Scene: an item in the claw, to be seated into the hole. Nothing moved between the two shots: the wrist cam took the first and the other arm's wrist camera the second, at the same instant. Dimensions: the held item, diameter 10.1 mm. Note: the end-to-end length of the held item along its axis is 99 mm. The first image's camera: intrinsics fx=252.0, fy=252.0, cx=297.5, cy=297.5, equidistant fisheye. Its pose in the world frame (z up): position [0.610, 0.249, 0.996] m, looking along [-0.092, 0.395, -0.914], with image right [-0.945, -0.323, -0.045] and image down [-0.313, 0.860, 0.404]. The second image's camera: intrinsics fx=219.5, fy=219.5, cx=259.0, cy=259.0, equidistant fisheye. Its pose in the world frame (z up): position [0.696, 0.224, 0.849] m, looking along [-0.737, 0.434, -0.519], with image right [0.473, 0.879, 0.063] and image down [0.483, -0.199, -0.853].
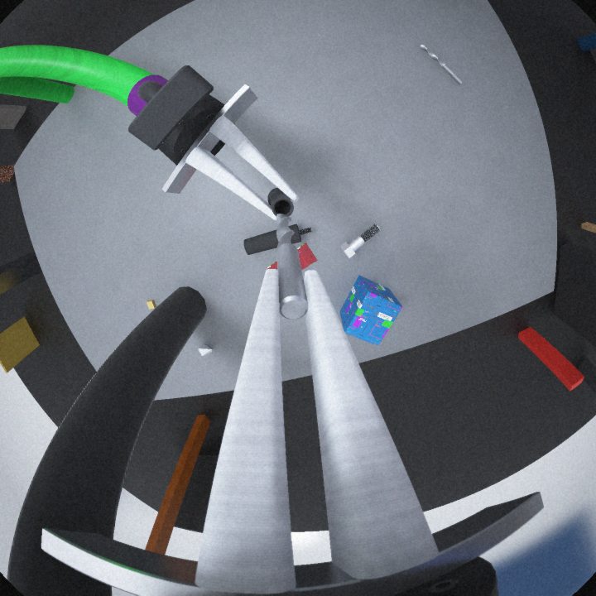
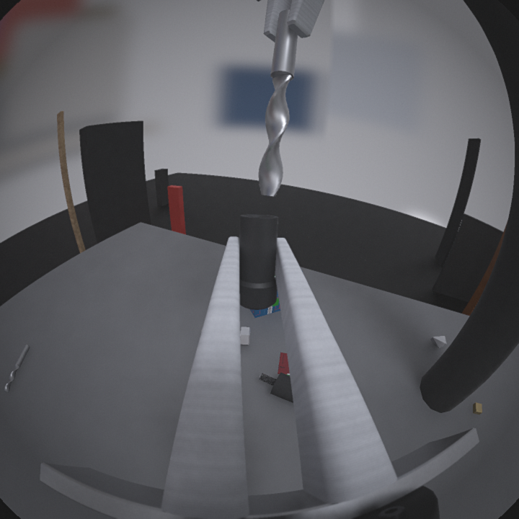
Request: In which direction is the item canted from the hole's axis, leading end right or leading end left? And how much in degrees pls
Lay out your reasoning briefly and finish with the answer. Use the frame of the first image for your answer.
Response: Leading end at [283, 217]
50 mm back along its center line: [287, 248]
If it were straight, that would be at [294, 245]
The difference has a component of 7.6 px left
At about 2.03 px/mm, that's 7.6 / 2.03 = 3.7 mm
Its rear end leans asin(3.7 / 50) = 4° that way, so its leading end points right
So: right, 4°
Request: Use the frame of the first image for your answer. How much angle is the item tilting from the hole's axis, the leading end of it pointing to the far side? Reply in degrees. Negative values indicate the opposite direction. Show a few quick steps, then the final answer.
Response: If it were straight, the item would be seen about 17° from end-on
It's seen about 18° from end-on
Its rear end leans 18 - 17 = 1° to the far side, so its leading end points to the near side
So: -1
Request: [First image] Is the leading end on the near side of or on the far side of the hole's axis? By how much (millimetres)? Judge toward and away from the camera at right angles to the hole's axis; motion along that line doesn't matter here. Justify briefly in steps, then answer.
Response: The first image: leading end at [283, 217], hole at [282, 208]
The second image: leading end at [268, 195], hole at [259, 216]
Let g be the gap along the axis, d the offset away from the first image's camera, and s the offset to the right in the first image
s ≈ -1.8 mm
In the first image it looks 6.3 mm out along the axis: 0.25 g + 0.97 d + 0.02 s = 6.3
In the second image it looks 8.7 mm out along the axis: 1.0 g + 0.08 d + 0.03 s = 8.7
Solving: g = 8.4 mm, d = 4.4 mm
So: far side, 4.4 mm
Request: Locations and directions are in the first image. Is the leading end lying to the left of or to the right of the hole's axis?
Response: left
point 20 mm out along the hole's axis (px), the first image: [285, 215]
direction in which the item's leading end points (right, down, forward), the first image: [-0.08, -0.58, 0.81]
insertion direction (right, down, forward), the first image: [-0.15, -0.56, 0.82]
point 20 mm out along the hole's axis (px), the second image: [261, 166]
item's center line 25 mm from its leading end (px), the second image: [275, 137]
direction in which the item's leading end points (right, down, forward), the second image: [-0.11, 0.95, 0.30]
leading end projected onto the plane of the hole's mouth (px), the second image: [267, 215]
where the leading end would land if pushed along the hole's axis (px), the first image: [282, 214]
